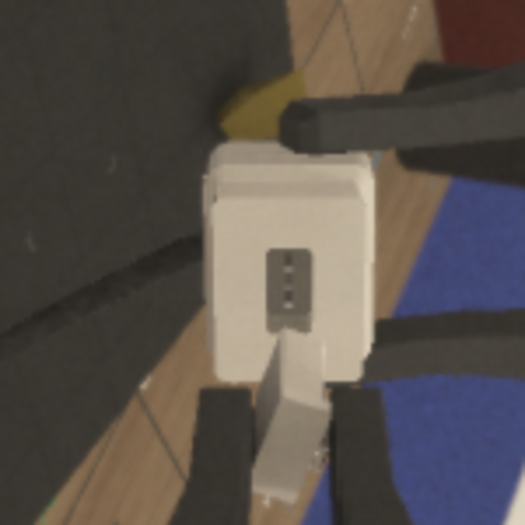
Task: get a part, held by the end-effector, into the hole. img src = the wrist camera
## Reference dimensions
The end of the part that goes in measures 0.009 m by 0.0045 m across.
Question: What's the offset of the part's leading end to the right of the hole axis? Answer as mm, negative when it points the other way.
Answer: 0.0
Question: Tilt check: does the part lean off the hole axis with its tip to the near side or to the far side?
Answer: near side
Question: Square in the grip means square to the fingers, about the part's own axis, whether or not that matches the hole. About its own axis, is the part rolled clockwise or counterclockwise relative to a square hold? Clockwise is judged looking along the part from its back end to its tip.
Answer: clockwise
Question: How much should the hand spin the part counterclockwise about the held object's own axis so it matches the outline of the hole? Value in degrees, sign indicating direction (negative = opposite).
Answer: 20
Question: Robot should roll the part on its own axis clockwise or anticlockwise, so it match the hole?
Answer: anticlockwise
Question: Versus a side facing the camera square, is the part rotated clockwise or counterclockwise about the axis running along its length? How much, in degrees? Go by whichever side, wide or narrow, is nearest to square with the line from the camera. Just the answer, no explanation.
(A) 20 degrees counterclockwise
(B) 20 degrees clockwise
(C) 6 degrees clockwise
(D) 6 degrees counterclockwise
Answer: B
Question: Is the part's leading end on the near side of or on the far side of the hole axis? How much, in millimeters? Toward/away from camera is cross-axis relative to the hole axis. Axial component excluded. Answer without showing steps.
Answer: far side, 6.1 mm
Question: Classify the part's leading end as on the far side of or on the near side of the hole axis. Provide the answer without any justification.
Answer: far side
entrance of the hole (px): (288, 291)
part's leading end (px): (288, 369)
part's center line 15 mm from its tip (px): (288, 440)
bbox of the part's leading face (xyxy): [253, 325, 323, 411]
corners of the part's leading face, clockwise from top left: (282, 325), (323, 338), (294, 411), (253, 398)
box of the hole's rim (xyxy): [265, 248, 312, 333]
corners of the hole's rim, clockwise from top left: (265, 248), (312, 248), (312, 333), (265, 333)
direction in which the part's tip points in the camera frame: [0.03, -0.45, 0.89]
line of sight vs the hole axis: 17 degrees
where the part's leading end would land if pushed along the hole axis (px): (288, 345)
